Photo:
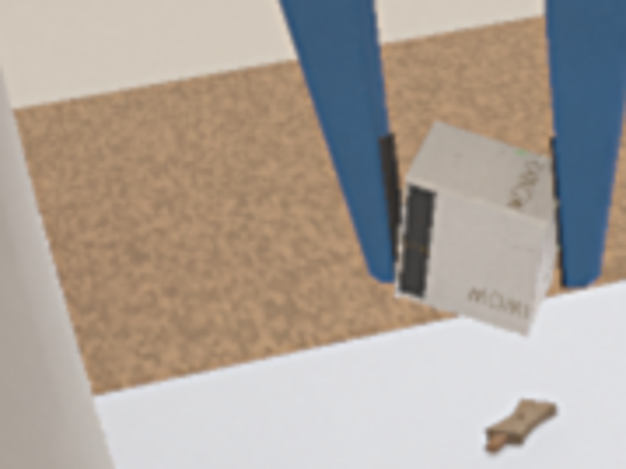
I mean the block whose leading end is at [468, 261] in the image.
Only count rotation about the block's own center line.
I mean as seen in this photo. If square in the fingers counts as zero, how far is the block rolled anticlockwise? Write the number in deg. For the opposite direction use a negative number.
-21
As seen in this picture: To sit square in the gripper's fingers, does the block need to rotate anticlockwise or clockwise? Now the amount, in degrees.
21° anticlockwise
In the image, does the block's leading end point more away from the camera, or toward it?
toward
